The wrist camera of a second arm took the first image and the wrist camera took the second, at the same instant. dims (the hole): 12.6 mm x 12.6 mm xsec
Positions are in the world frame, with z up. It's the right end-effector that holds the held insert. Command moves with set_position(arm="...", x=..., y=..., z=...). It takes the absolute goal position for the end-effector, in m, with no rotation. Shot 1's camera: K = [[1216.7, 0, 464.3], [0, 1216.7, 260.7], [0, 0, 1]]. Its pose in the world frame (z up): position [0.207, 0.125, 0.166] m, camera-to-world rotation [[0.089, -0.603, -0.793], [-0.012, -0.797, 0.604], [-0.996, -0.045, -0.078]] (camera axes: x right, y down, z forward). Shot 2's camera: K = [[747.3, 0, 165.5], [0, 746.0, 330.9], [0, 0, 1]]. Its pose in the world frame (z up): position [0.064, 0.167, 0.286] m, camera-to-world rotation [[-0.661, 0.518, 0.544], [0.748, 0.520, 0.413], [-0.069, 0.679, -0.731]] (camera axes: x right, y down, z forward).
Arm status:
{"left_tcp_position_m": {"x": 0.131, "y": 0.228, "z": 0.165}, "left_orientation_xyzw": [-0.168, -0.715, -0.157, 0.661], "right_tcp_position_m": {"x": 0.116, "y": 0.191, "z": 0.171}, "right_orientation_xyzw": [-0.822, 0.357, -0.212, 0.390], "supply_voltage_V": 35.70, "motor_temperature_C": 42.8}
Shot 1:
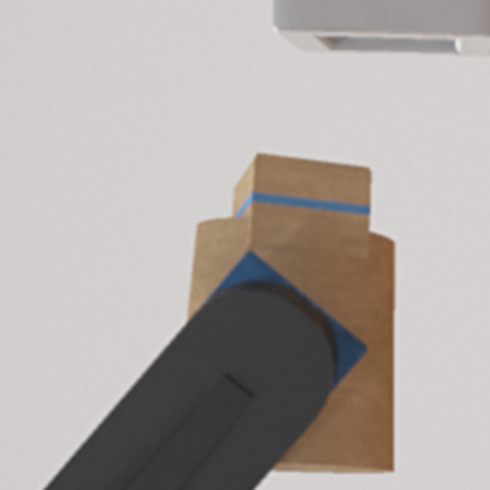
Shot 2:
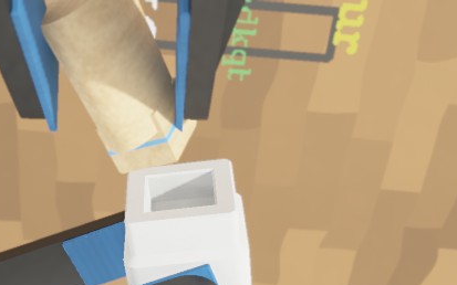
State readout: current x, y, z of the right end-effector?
{"x": 0.116, "y": 0.191, "z": 0.171}
